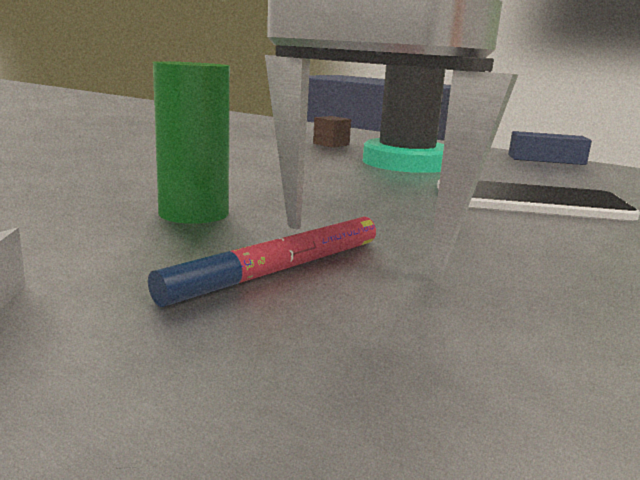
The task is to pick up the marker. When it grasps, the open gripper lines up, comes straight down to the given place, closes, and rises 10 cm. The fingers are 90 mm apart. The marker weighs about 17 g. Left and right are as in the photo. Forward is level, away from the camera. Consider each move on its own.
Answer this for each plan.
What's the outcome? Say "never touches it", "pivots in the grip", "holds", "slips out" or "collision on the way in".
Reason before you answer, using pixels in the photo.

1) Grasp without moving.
Open fingertips: [298, 229] and [431, 269]
Their height above the table: 5 mm
Way in: clear.
The fingers overlap it by 11 mm from their tips.
Width at the pads: 17 mm
Once gripped, the pads press on it about 15° from head-on.
Weight: about 17 g
Center of mass: [278, 254], 48 mm horizontally from the middle of where it's gripped
The pads can hold that.
Answer: holds

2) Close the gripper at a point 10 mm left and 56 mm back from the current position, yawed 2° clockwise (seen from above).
Open fingertips: [276, 259] and [430, 317]
Their height above the table: 5 mm
Way in: a finger hits the marker at [274, 241].
Answer: collision on the way in

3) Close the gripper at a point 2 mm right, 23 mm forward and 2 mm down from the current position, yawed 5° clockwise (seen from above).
Open fingertips: [307, 219] and [422, 259]
Their height above the table: 3 mm
Way in: clear.
The fingers overlap it by 13 mm from their tips.
Width at the pads: 15 mm
Once gripped, the pads press on it head-on.
Weight: about 17 g
Center of mass: [278, 254], 67 mm horizontally from the middle of where it's gripped
The pads can hold that.
Answer: holds

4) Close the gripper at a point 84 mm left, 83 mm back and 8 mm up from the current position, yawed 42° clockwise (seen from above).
Open fingertips: [179, 248] and [164, 336]
Their height above the table: 14 mm
Way in: clear.
The fingers overlap it by 3 mm from their tips.
They meet a corner or a slope.
That's too steep for friction to hold.
Answer: slips out

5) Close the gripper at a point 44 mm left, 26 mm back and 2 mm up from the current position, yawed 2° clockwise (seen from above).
Open fingertips: [219, 234] and [346, 281]
Their height above the table: 8 mm
Way in: clear.
The fingers overlap it by 9 mm from their tips.
Width at the pads: 16 mm
Once gripped, the pads press on it head-on.
Weight: about 17 g
Center of mass: [278, 254], 1 mm horizontally from the middle of where it's gripped
The pads can hold that.
Answer: holds

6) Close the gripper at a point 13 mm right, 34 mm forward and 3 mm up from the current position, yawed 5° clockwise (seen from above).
Open fingertips: [323, 208] and [440, 244]
Their height above the table: 9 mm
Way in: clear.
Between the pads: nothing. They close 10 mm to the side of it.
Answer: never touches it
